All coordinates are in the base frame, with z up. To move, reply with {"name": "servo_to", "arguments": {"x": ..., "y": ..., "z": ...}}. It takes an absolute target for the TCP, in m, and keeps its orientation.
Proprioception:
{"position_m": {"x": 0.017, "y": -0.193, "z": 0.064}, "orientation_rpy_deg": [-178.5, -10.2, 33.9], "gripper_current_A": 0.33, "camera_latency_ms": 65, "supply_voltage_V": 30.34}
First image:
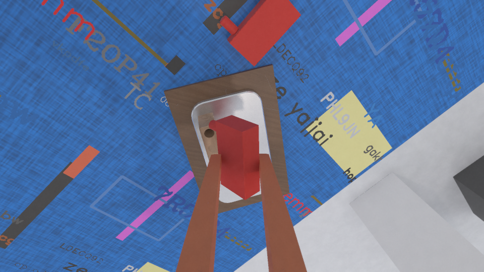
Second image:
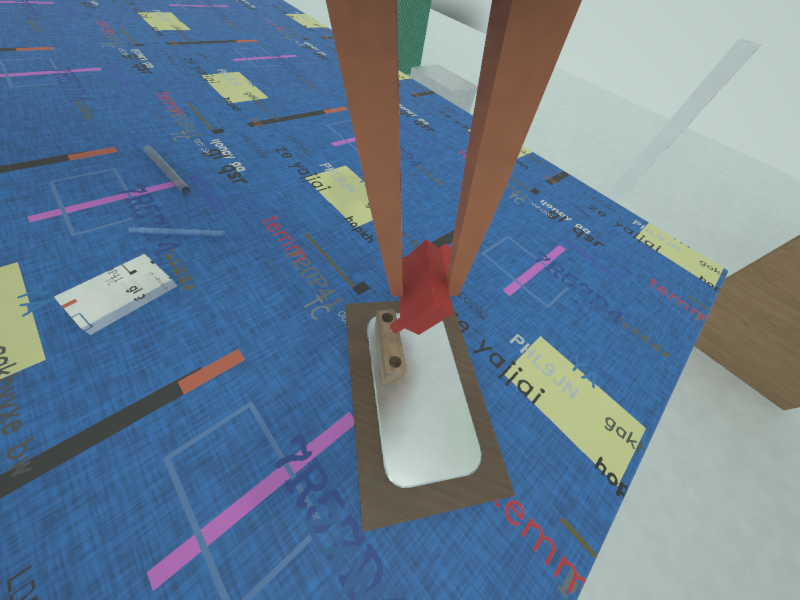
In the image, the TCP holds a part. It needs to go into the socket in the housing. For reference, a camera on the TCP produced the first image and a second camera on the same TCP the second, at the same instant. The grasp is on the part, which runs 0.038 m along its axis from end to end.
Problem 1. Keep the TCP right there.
{"name": "servo_to", "arguments": {"x": 0.017, "y": -0.193, "z": 0.064}}
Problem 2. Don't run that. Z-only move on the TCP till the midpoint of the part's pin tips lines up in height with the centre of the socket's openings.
{"name": "servo_to", "arguments": {"x": 0.017, "y": -0.193, "z": 0.049}}
